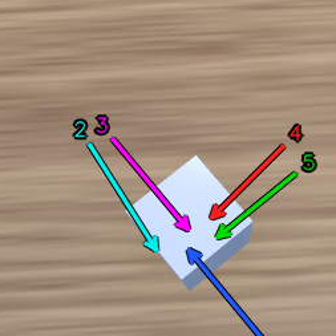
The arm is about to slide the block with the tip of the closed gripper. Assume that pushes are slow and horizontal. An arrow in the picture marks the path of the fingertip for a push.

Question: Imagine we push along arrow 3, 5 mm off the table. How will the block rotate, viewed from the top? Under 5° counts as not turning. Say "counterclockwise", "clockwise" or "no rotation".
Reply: no rotation
